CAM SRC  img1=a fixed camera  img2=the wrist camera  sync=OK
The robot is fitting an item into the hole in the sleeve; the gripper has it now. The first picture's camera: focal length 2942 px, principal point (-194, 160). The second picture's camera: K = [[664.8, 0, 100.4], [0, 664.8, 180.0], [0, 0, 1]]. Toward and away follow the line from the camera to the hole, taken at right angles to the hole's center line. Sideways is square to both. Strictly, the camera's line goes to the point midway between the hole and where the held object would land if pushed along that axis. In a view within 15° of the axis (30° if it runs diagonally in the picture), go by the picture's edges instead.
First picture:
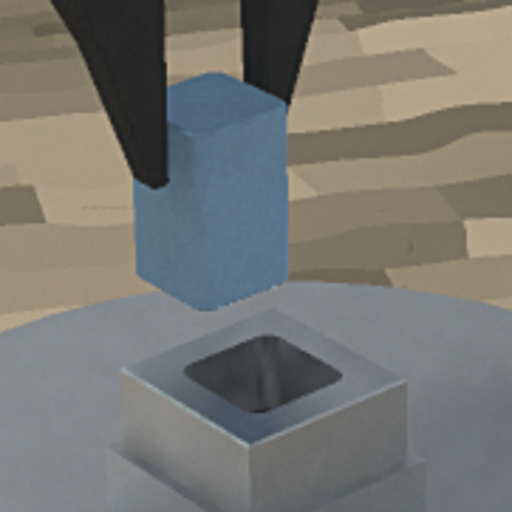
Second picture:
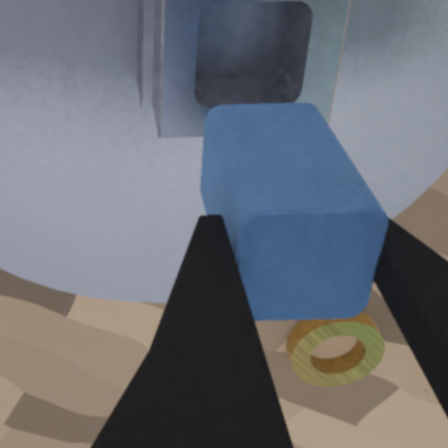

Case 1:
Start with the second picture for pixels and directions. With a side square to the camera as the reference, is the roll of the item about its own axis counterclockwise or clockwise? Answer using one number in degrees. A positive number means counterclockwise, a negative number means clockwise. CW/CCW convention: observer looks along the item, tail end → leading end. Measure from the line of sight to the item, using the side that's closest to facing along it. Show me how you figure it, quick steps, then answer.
Across its leading end, its midline runs from (204, 154) to (310, 151)
Square to the camera, that would run from (208, 172) to (308, 131)
So it's rolled about 25° clockwise
Answer: -25
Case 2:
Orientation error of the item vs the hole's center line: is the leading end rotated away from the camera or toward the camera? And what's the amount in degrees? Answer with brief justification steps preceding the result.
If it were straight, the item would be seen about 33° from end-on
It's seen about 33° from end-on
Its tail end leans 33 - 33 = 0°
Answer: 0°
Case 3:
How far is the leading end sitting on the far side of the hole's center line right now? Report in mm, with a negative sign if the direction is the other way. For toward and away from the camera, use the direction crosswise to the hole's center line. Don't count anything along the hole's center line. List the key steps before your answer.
The second picture: leading end at (257, 152), hole at (251, 57)
The first picture: leading end at (212, 277), hole at (262, 373)
Let g be the gap along the axis, d the offset away from the second picture's camera, and s the offset to the right in the second picture
s ≈ -5.9 mm
In the second picture it looks 14.0 mm out along the axis: 0.43 g + 0.9 d + 0.05 s = 14.0
In the first picture it looks 14.8 mm out along the axis: 0.87 g + 0.19 d - 0.46 s = 14.8
Solving: g = 11.6 mm, d = 10.3 mm
Answer: +10.3
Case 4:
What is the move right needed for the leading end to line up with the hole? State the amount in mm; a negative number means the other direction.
+5.9
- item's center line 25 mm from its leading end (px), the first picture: (208, 129)
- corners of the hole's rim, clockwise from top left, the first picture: (174, 369), (269, 331), (350, 376), (254, 417)
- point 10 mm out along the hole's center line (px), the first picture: (260, 315)
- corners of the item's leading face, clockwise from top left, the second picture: (207, 106), (317, 103), (302, 195), (201, 197)
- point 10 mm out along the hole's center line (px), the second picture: (265, 81)
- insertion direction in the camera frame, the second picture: [-0.02, -0.53, 0.85]
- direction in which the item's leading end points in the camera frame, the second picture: [-0.01, -0.53, 0.85]
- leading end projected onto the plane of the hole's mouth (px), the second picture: (243, 119)
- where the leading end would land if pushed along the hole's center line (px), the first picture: (214, 343)
